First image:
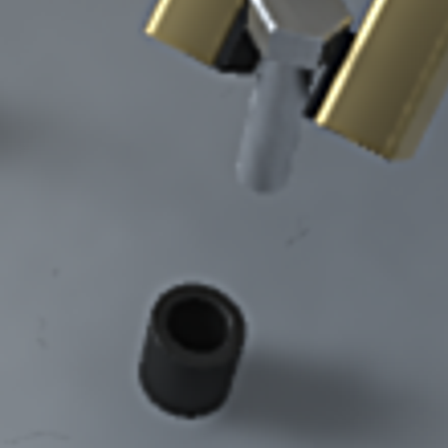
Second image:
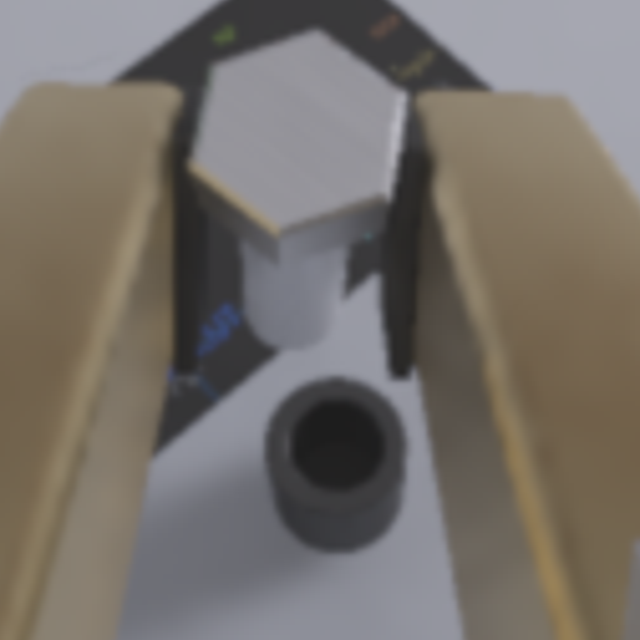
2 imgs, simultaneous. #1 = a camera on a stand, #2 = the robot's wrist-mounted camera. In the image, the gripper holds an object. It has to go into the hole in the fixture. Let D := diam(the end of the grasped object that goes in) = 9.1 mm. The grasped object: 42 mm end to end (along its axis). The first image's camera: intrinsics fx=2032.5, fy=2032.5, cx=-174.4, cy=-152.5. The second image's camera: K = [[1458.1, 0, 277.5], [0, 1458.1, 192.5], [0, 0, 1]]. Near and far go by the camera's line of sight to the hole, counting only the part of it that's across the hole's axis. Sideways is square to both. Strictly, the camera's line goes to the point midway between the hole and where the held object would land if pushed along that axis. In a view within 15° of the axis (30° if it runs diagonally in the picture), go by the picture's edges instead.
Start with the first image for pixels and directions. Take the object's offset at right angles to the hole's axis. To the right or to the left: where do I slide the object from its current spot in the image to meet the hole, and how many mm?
To the left, 4.0 mm
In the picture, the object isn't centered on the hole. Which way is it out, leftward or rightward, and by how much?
Rightward, 4.0 mm
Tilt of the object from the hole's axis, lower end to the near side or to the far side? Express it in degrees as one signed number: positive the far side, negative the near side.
-6
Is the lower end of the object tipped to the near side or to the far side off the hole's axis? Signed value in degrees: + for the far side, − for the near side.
-6
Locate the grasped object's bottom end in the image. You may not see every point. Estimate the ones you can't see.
(260, 178)
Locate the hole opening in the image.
(198, 323)
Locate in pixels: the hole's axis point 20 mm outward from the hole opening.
(213, 267)
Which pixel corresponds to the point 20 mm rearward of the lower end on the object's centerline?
(280, 99)
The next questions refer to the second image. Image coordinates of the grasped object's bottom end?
(292, 308)
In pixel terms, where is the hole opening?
(335, 443)
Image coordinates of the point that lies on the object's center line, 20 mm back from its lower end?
(295, 237)
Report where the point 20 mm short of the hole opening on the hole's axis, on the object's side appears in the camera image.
(333, 389)
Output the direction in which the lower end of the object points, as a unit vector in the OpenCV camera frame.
[0.00, 0.38, 0.93]
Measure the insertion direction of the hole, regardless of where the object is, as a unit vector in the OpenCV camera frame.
[0.05, 0.46, 0.88]
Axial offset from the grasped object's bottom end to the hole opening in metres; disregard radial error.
0.0492 m
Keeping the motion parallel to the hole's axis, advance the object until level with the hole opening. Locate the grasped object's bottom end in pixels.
(308, 461)
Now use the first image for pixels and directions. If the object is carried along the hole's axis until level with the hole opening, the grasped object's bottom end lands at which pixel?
(220, 325)
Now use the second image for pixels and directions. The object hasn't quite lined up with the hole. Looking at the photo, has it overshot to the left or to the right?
It has overshot to the left.
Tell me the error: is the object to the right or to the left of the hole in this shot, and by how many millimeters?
To the left, 3.6 millimeters
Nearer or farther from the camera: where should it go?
farther
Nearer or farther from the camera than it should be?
nearer
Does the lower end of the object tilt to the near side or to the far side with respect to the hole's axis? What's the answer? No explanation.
far side
